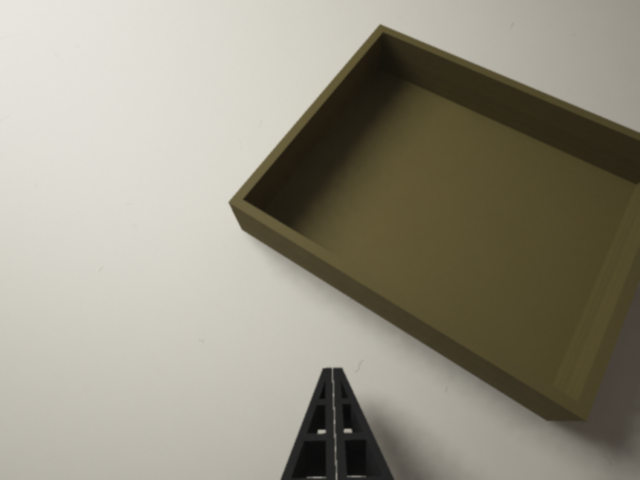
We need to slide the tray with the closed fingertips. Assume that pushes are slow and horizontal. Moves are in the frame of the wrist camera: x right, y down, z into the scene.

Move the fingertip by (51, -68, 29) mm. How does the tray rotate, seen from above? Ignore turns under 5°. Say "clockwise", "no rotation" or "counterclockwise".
no rotation
